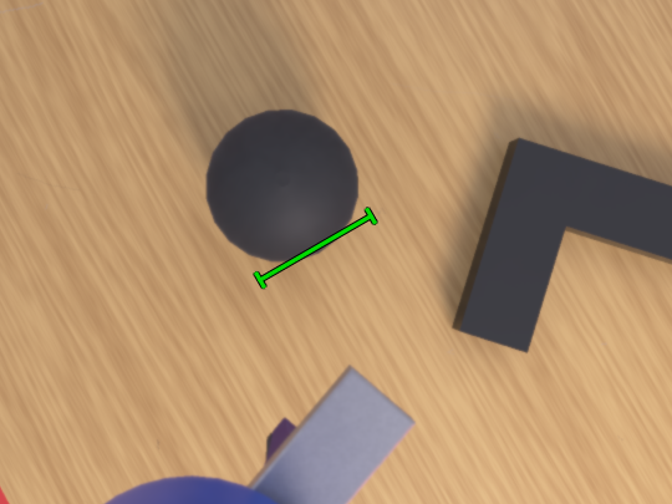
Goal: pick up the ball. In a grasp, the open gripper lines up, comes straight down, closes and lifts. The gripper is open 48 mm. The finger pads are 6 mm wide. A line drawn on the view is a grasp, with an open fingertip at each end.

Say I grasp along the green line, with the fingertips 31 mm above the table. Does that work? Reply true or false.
false
